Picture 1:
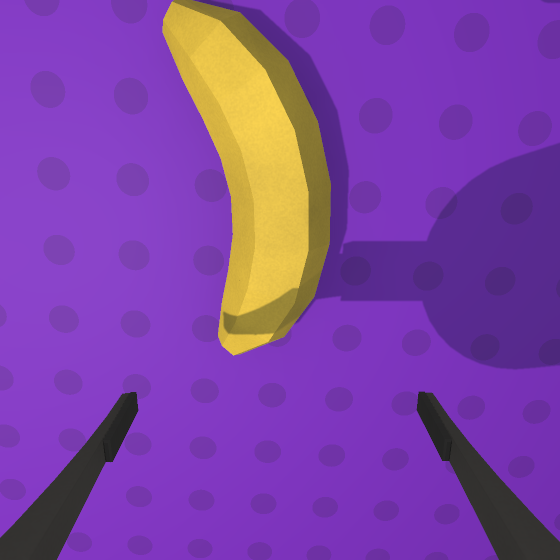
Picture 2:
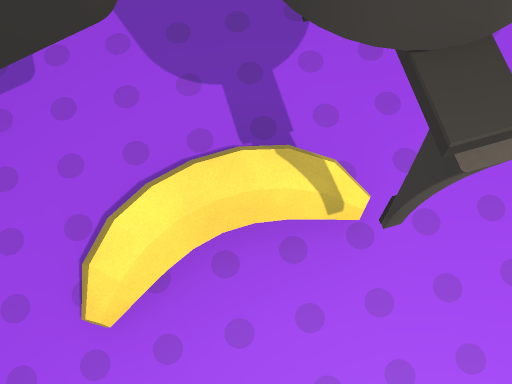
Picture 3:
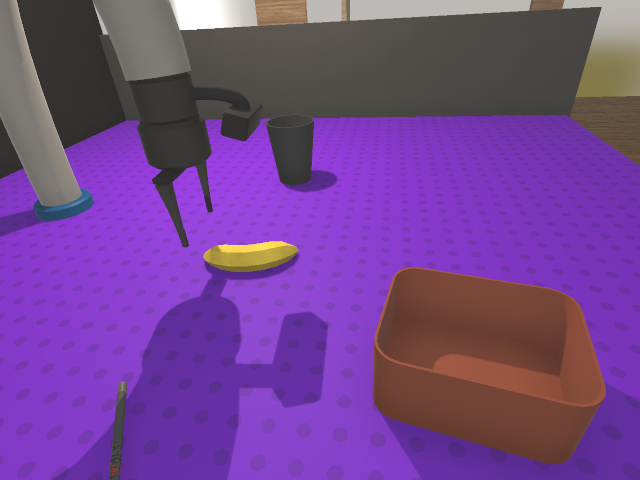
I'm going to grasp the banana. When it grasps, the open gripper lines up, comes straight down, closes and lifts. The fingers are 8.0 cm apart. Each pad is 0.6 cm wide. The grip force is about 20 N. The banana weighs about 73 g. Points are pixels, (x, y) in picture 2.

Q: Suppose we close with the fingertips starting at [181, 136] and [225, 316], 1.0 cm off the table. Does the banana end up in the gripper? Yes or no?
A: Yes
